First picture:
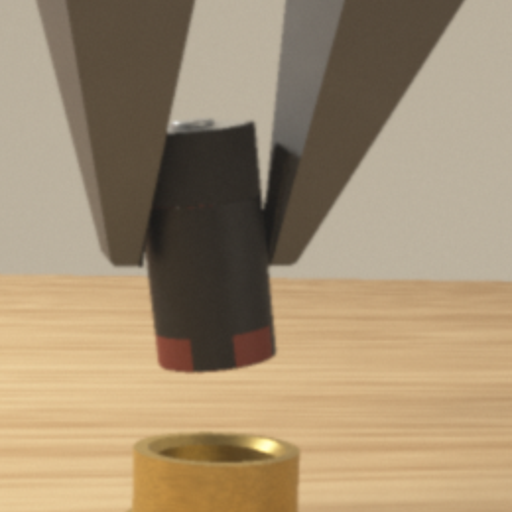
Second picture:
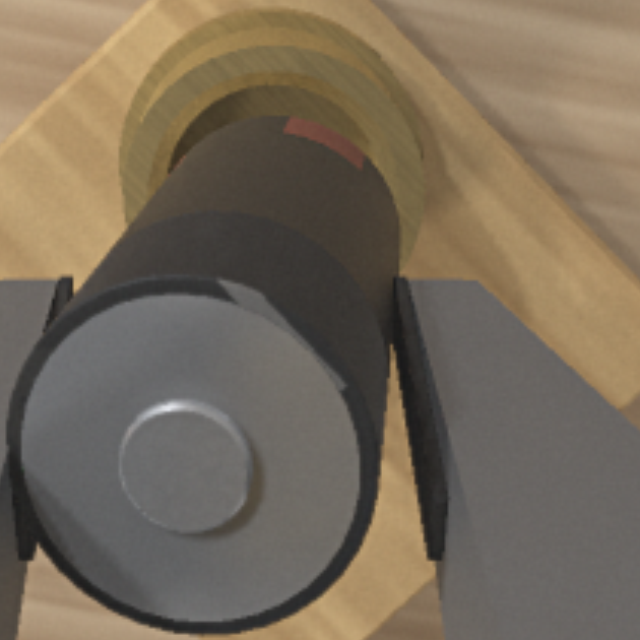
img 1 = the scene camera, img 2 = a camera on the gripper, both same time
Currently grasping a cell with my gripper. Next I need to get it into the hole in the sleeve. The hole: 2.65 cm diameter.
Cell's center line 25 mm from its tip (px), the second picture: (242,322)

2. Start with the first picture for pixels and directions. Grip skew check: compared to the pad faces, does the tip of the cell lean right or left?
Right
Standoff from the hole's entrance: 20 mm

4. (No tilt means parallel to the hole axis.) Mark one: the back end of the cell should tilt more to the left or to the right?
right
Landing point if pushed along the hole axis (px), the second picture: (273,187)
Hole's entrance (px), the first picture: (216,447)
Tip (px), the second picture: (278,234)
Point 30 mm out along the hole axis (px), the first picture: (220,312)
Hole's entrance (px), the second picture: (273,194)
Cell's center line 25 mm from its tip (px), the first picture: (205,245)
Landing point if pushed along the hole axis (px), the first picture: (215,447)
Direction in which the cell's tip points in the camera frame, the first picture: [0.09, 0.95, 0.28]

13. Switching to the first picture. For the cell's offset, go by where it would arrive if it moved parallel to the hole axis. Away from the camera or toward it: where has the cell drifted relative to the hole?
Away from it

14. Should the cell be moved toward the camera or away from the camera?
toward the camera
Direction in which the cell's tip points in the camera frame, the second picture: [0.15, -0.13, 0.98]

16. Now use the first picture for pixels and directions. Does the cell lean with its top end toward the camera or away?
toward

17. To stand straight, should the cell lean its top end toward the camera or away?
away
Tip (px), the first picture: (217,359)
